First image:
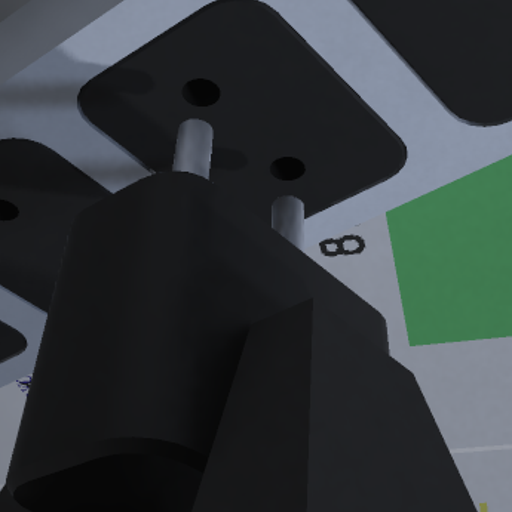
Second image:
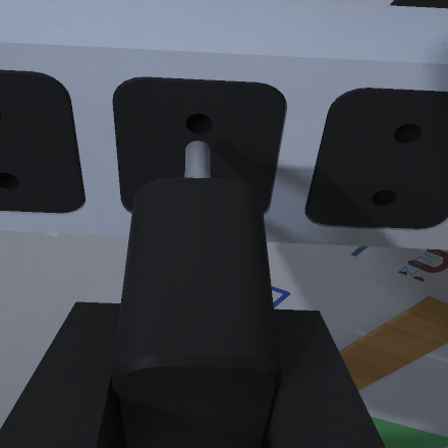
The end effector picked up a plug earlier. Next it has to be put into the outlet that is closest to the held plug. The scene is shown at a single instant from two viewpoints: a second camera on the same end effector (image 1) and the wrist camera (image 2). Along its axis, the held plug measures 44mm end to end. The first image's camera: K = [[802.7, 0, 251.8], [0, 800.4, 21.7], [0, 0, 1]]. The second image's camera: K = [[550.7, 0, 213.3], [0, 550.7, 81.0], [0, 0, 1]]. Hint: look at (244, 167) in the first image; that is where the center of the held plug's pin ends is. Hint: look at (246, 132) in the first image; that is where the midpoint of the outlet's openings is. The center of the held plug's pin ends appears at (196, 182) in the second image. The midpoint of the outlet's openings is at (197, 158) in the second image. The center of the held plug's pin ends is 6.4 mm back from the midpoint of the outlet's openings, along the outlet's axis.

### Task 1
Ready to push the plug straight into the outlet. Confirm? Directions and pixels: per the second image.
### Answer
Yes. It's lined up and straight, so push it straight in.
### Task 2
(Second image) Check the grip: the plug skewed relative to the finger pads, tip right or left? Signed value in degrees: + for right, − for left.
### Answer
-2
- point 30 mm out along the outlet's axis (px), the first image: (239, 332)
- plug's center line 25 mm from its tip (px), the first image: (233, 347)
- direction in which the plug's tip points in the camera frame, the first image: [0.04, -0.64, 0.77]
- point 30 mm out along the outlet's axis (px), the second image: (190, 295)
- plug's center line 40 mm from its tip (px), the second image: (194, 406)
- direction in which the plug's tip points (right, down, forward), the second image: [-0.02, -0.61, 0.79]
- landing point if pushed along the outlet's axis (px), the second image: (198, 158)
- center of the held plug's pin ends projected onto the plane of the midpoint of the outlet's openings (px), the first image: (245, 132)
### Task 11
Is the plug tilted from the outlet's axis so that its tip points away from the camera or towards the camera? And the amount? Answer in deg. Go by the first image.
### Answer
towards, 2°
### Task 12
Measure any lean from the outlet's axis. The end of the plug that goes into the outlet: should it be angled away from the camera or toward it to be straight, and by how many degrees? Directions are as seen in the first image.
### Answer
Away from the camera, 2°
